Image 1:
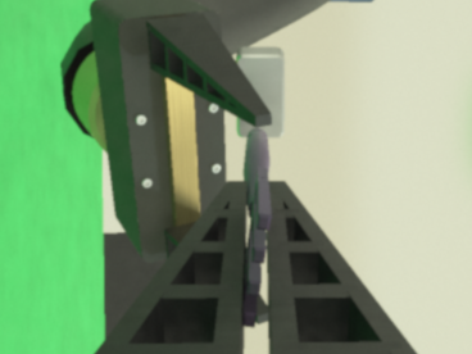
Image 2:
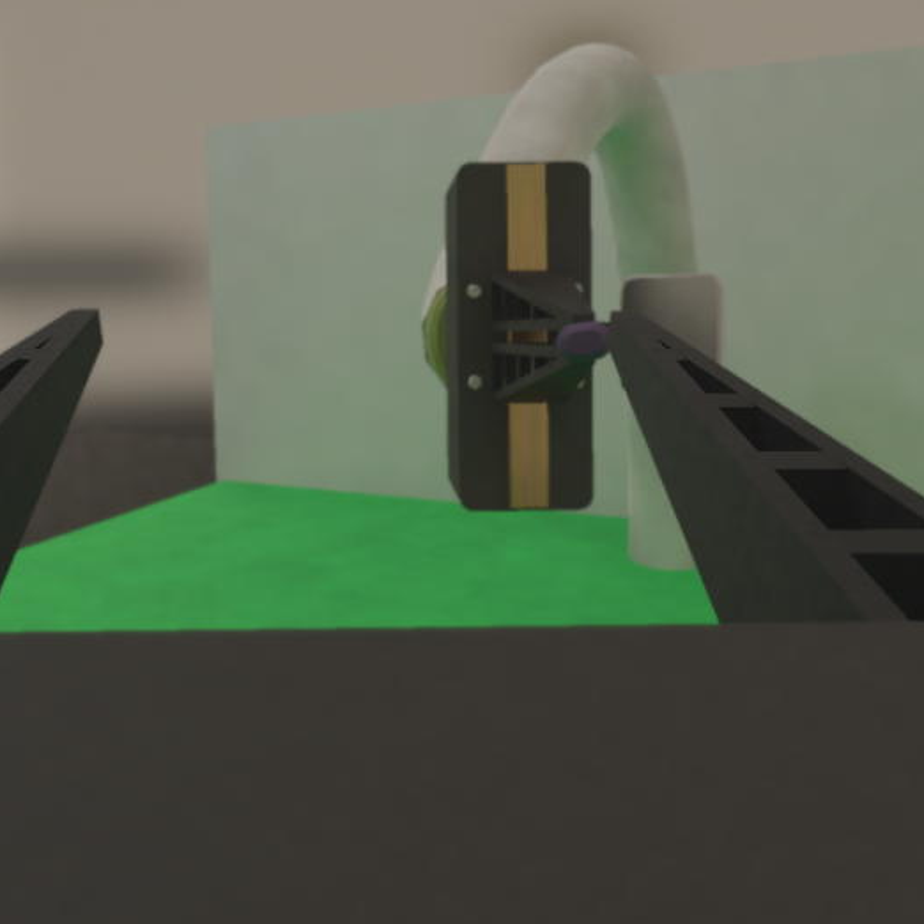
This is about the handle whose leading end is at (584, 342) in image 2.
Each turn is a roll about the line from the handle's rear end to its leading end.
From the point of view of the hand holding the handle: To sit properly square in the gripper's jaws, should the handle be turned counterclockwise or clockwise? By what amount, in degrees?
7.9° counterclockwise
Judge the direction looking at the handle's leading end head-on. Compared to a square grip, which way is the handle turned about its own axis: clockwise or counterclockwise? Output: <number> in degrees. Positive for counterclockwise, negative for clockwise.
7.9
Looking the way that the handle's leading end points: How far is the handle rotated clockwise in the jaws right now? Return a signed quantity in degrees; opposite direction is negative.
7.9
